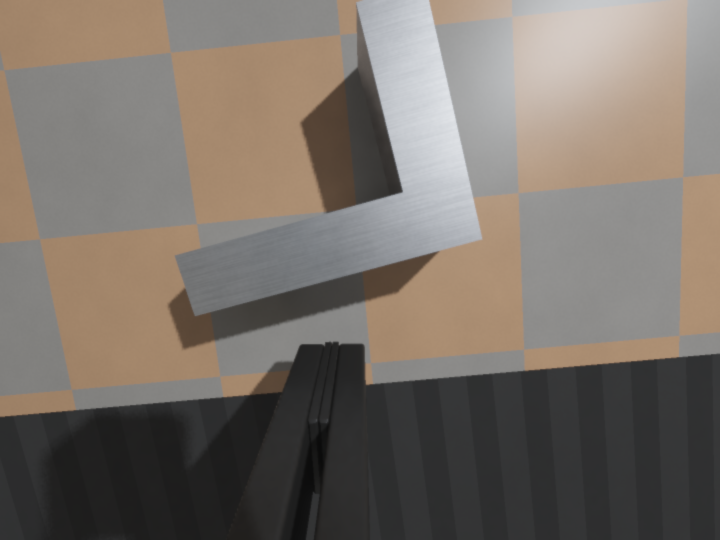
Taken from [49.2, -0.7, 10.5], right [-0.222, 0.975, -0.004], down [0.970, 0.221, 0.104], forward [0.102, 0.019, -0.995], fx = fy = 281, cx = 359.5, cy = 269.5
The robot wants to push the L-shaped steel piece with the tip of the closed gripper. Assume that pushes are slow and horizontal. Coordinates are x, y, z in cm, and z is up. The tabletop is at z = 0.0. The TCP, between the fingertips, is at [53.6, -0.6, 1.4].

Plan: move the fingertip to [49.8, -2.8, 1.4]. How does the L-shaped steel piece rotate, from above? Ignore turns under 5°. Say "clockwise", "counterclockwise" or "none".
clockwise

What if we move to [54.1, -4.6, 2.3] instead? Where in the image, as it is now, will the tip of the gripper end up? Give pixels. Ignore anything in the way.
[199, 370]

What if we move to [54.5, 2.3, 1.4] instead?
[410, 413]

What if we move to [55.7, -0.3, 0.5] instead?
[333, 413]

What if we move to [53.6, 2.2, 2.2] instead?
[419, 400]

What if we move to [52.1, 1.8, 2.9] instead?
[423, 362]
